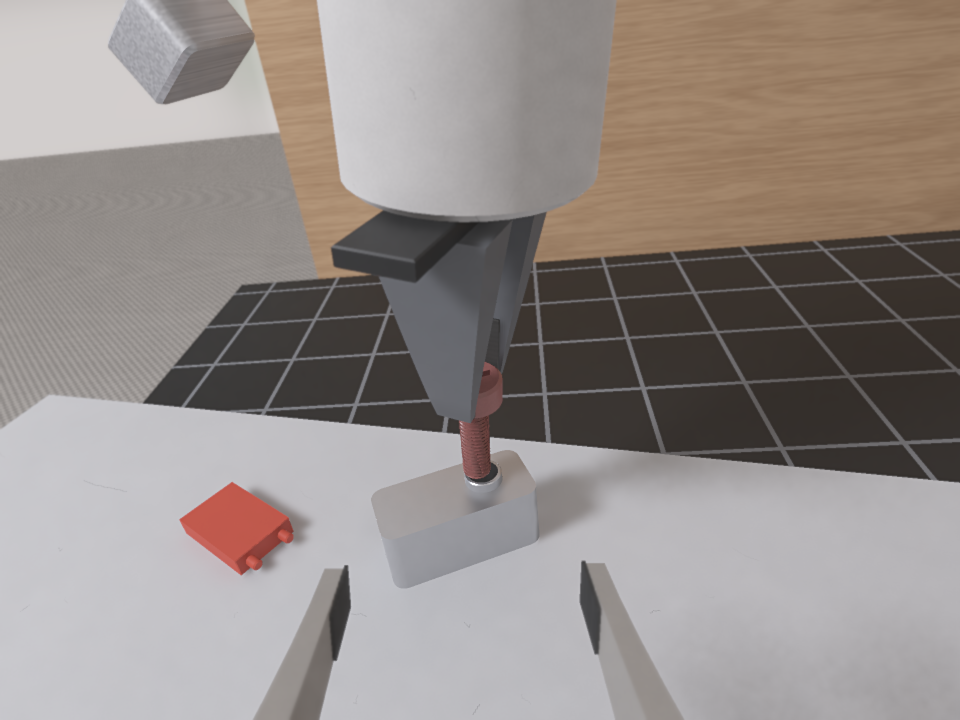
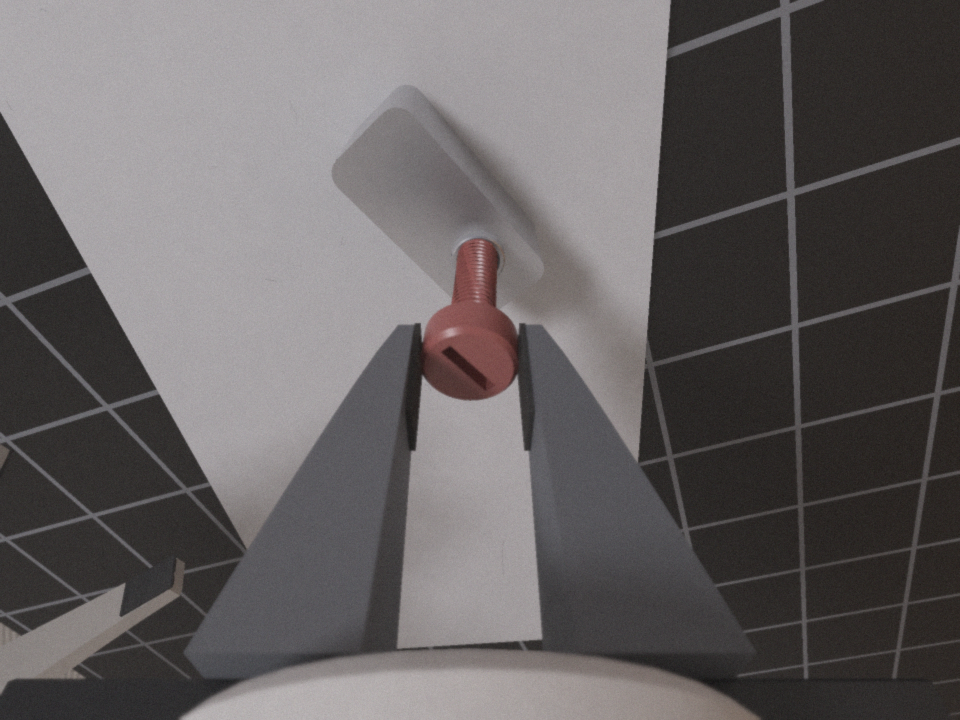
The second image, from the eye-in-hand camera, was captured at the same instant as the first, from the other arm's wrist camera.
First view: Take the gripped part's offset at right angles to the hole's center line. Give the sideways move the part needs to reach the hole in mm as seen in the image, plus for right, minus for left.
+2.2 mm
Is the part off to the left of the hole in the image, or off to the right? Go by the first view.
It's off to the left.
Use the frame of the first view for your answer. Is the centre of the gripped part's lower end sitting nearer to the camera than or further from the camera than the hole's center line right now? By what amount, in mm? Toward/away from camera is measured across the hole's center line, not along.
further, 1.0 mm
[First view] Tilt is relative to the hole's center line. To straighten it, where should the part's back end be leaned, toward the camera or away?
It should be leaned away from the camera.
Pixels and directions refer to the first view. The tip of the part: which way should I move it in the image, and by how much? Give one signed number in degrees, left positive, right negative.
-3°
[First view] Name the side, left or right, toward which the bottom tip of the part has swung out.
left
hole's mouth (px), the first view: [482, 471]
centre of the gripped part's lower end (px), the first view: [476, 468]
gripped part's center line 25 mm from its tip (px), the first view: [474, 425]
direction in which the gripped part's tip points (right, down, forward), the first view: [0.04, 0.79, 0.61]
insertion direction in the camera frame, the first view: [0.10, 0.84, 0.54]
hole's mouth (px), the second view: [478, 261]
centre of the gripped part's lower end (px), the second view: [477, 255]
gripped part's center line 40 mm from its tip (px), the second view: [470, 342]
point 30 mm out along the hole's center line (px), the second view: [479, 314]
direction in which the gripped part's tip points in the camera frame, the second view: [0.05, -0.65, 0.75]
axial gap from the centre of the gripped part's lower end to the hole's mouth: 1.1 mm
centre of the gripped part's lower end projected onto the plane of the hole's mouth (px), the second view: [477, 254]
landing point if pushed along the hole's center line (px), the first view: [477, 470]
